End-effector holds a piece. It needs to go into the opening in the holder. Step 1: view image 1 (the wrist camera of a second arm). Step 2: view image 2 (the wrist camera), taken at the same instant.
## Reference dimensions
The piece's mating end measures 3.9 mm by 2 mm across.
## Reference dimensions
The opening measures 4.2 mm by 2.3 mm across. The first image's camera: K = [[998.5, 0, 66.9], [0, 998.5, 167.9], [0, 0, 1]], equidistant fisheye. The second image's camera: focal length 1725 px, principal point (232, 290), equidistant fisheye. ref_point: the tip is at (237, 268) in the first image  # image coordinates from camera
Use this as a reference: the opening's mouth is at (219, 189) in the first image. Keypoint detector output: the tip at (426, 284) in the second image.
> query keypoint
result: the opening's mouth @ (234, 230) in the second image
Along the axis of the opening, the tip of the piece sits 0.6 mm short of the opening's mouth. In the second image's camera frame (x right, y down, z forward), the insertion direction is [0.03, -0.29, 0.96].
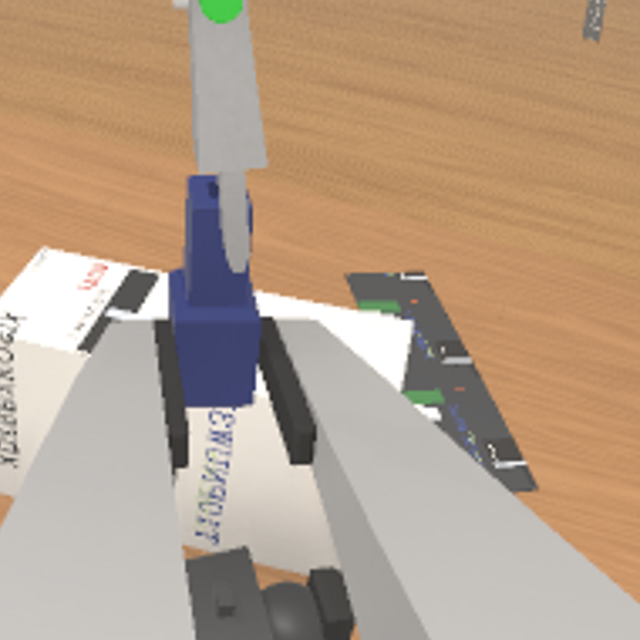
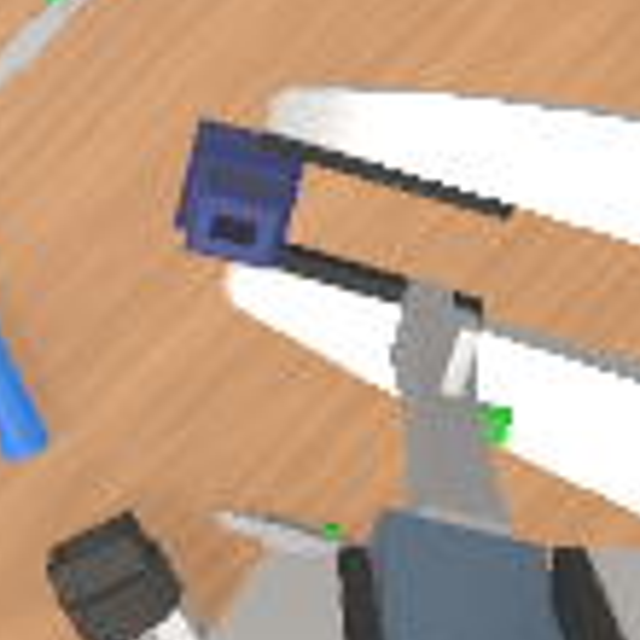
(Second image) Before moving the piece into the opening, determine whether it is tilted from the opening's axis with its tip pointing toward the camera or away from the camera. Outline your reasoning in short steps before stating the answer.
Tip at (426, 284)
50 mm back along its center line: (460, 587)
If it were straight, that would be at (483, 509)
The difference has a component of 77.8 px away from the camera
At about 13.88 px/mm, that's 77.8 / 13.88 = 5.6 mm
Its back end leans asin(5.6 / 50) = 6° that way, so its tip points toward the camera
=> Toward

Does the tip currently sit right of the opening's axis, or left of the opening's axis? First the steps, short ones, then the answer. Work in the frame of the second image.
Tip at (426, 284), opening at (234, 230)
Gap along the axis ≈ 0.6 mm
Pushed straight in, it lands at (426, 282)
Its miss has a component of 187.5 px right
Scale that way ≈ 10.98 px/mm
Offset = 187.5 / 10.98 = 17.1 mm
=> Right

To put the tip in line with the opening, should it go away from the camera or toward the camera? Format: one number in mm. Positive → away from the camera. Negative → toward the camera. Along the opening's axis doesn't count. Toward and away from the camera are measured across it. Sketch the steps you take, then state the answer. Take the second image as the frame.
The second image: tip at (426, 284), opening at (234, 230)
The first image: tip at (237, 268), opening at (219, 189)
Let g be the gap along the axis, d the offset away from the second image's camera, and s the offset to the right in the second image
s ≈ 17.1 mm
In the second image it looks 2.7 mm out along the axis: 0.26 g + 0.94 d - 0.2 s = 2.7
In the first image it looks -6.8 mm out along the axis: 0.91 g - 0.18 d - 0.36 s = -6.8
Solving: g = 0.6 mm, d = 6.4 mm
=> -6.4

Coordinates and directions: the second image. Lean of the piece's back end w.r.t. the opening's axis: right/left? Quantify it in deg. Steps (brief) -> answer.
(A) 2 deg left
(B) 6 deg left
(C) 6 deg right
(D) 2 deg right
Tip at (426, 284)
50 mm back along its center line: (460, 587)
If it were straight, that would be at (483, 509)
The difference has a component of 26.2 px left
At about 15.4 px/mm, that's 26.2 / 15.4 = 1.7 mm
Its back end leans asin(1.7 / 50) = 2° that way, so its tip points right
=> A
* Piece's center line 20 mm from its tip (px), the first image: (220, 48)
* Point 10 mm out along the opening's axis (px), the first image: (223, 98)
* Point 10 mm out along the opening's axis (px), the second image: (230, 260)
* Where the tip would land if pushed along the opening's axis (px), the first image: (236, 274)
